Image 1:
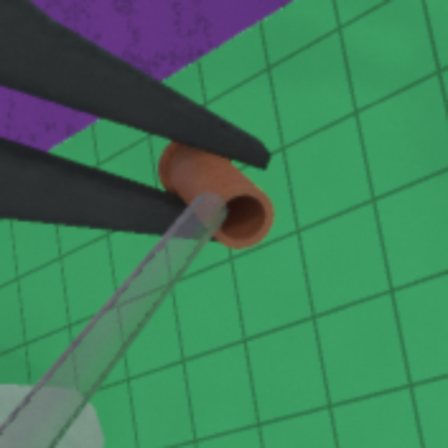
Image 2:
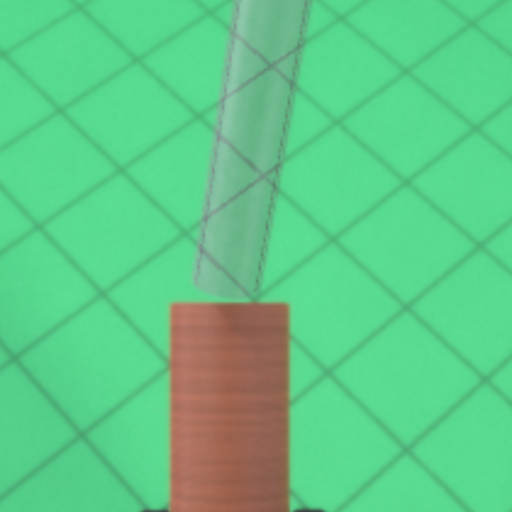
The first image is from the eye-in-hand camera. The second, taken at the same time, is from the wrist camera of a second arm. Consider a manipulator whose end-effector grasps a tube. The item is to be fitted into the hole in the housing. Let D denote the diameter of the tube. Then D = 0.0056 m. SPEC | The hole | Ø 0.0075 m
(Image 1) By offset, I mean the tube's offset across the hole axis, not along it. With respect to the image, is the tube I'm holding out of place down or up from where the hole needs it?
up
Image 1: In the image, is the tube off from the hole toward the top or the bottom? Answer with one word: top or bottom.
top
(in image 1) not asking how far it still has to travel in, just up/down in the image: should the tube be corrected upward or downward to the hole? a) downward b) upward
a
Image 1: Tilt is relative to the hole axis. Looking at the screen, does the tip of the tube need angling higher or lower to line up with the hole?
Lower
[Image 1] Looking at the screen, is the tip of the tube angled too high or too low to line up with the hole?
Too high
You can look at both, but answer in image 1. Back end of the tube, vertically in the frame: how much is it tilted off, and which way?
2°, down
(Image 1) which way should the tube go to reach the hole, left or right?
right
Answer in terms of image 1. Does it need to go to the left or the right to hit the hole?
right
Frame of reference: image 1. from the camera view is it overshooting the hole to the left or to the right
to the left
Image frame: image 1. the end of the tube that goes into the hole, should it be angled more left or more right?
left
